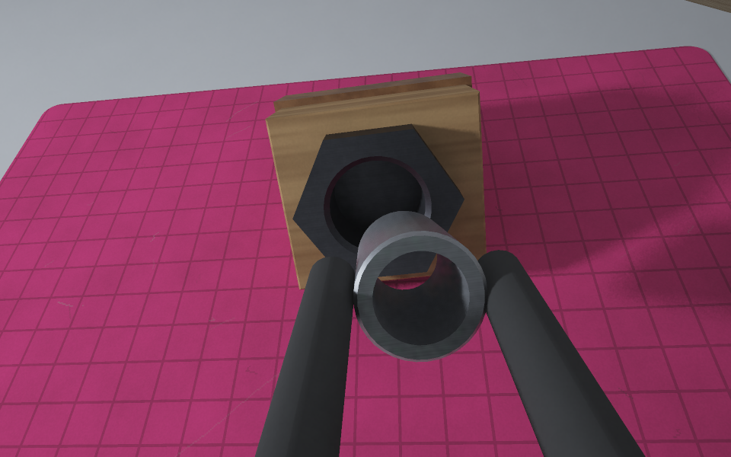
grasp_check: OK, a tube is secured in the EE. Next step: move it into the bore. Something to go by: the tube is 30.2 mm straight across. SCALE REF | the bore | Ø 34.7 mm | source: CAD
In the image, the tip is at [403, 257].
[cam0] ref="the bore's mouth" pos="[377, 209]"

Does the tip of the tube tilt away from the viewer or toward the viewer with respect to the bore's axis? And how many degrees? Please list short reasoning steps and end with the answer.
Tip at [403, 257]
30 mm back along its center line: [412, 278]
If it were straight, that would be at [409, 304]
The difference has a component of 23.7 px toward the viewer
At about 3.36 px/mm, that's 23.7 / 3.36 = 7.1 mm
Its tail end leans asin(7.1 / 30) = 14° that way, so its tip points away from the viewer
=> away, 14 deg
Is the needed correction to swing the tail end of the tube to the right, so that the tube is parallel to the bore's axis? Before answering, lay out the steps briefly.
Tip at [403, 257]
30 mm back along its center line: [412, 278]
If it were straight, that would be at [409, 304]
The difference has a component of 4.6 px to the right
At about 3.81 px/mm, that's 4.6 / 3.81 = 1.2 mm
Its tail end leans asin(1.2 / 30) = 2° that way, so its tip points to the left
=> no
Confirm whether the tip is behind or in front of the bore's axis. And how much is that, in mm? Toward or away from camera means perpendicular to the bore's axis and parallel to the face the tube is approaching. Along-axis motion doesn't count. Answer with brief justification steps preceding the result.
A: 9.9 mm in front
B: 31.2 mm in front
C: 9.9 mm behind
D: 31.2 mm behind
Tip at [403, 257], bore at [377, 209]
Gap along the axis ≈ 20.6 mm
Pushed straight in, it lands at [401, 233]
Its miss has a component of 25.7 px away from the viewer
Scale that way ≈ 2.6 px/mm
Offset = 25.7 / 2.6 = 9.9 mm
=> C
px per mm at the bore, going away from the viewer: 2.6
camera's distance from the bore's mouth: 17.1 cm
